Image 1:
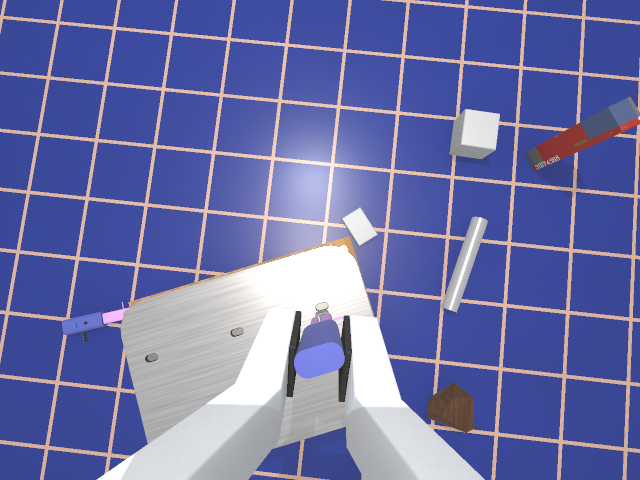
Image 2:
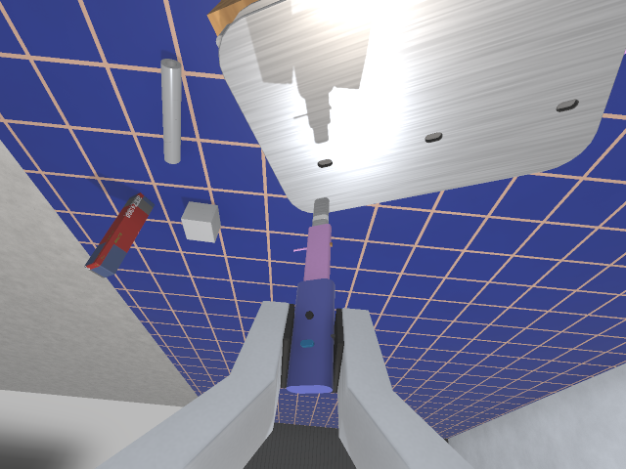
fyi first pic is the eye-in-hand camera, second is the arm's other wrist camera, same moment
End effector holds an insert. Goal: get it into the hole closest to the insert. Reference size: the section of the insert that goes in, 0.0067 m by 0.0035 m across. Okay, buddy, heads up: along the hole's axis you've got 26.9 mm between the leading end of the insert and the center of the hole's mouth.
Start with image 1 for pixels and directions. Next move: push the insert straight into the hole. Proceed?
Yes. It's lined up and straight, so push it straight in.

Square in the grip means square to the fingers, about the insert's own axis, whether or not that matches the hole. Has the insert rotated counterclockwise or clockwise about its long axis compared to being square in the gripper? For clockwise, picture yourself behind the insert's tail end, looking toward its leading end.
Counterclockwise
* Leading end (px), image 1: (322, 313)
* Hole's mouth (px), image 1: (322, 306)
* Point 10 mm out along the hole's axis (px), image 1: (321, 309)
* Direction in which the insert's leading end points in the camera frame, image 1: [0.02, 0.07, 1.00]
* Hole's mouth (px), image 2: (324, 163)
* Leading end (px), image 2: (321, 200)
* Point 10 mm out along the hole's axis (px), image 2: (324, 176)
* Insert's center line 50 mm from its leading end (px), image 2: (315, 303)
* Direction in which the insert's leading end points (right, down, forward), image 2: [0.06, -0.75, 0.66]
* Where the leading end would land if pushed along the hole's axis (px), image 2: (324, 163)
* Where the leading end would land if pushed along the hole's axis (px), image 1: (322, 306)
